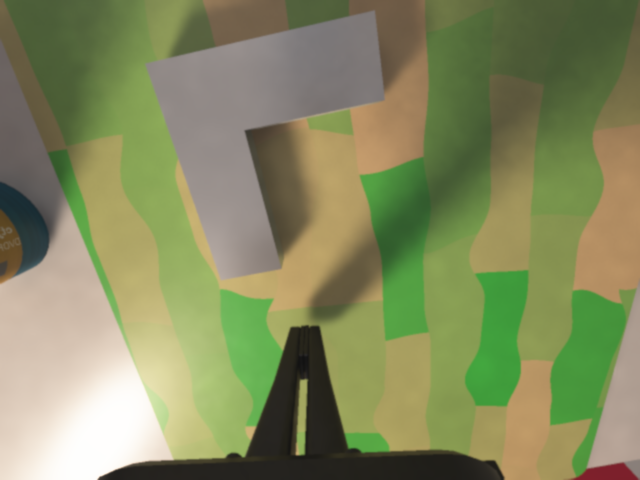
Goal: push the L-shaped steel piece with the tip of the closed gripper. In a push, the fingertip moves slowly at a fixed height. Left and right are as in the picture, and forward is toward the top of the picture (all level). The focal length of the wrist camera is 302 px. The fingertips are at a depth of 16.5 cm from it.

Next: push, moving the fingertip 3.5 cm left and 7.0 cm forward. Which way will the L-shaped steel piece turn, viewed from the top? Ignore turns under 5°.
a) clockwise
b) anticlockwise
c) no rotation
a

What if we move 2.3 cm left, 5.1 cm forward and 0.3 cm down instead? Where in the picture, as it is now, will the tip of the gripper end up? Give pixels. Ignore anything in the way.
(258, 248)
